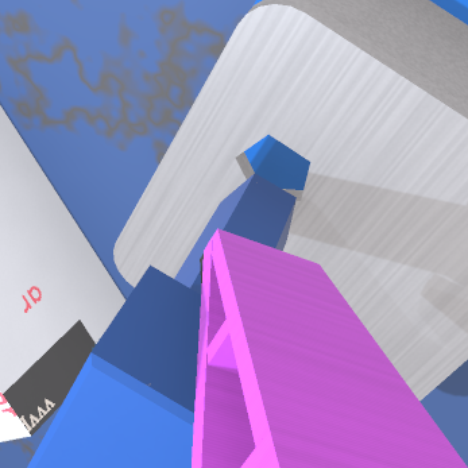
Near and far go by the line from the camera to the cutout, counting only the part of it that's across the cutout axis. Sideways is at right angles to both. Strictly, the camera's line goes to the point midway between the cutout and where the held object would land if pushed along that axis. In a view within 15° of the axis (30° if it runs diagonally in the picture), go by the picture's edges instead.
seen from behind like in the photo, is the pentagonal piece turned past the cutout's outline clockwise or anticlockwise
anticlockwise

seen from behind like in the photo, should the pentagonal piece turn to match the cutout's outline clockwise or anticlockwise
clockwise

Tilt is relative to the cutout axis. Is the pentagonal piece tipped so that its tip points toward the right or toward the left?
Its tip points toward the left.

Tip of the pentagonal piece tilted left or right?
Left

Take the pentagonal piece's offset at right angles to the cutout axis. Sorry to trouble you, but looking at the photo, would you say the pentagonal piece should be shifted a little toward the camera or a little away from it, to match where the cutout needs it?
toward

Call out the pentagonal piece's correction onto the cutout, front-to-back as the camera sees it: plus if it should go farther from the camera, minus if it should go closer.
-4.2 mm

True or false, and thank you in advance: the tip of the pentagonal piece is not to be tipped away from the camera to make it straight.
True
